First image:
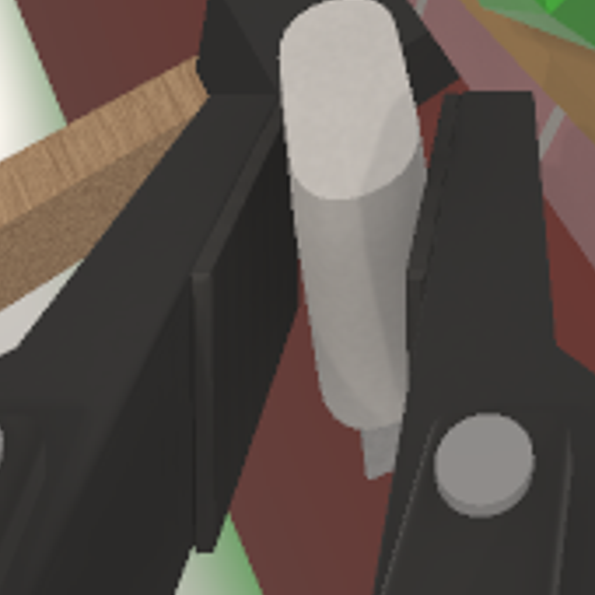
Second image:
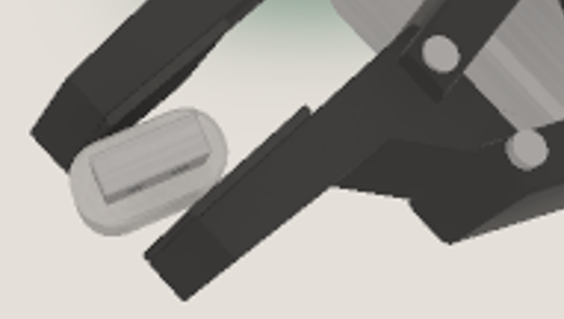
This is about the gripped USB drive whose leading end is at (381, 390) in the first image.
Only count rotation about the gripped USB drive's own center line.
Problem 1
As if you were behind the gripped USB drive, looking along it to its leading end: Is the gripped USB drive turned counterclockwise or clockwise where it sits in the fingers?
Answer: counterclockwise
